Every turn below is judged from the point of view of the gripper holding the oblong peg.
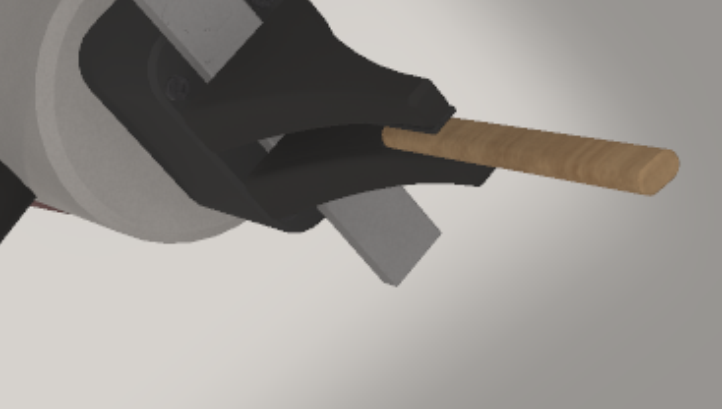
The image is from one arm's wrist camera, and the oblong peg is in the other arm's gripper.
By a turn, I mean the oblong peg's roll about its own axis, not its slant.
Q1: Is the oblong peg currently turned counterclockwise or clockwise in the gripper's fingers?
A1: Counterclockwise
